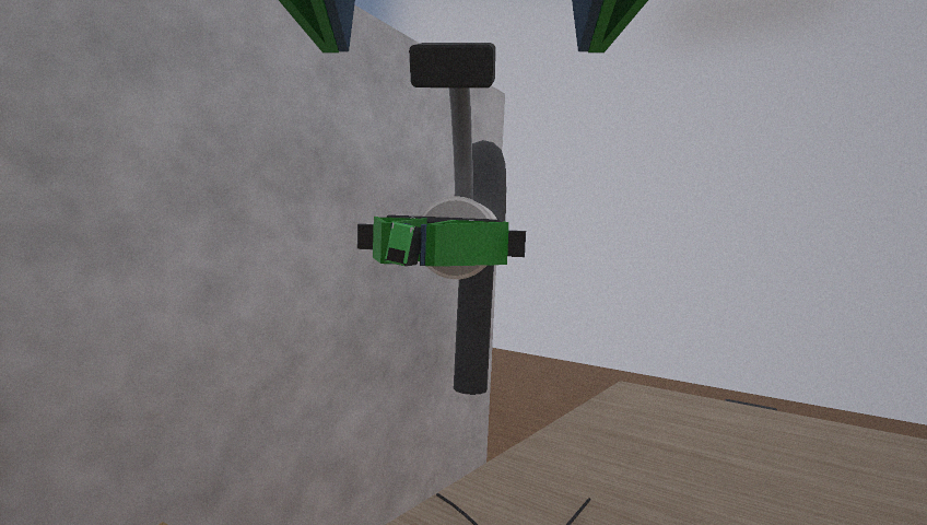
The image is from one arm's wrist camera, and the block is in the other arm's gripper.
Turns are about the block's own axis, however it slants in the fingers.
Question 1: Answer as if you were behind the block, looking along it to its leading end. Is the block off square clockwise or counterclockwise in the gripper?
Counterclockwise
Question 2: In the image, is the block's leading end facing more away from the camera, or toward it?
Toward
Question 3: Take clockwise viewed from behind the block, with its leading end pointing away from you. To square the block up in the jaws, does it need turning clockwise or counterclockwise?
Clockwise
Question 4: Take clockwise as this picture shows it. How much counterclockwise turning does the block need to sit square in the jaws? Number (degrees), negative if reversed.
10
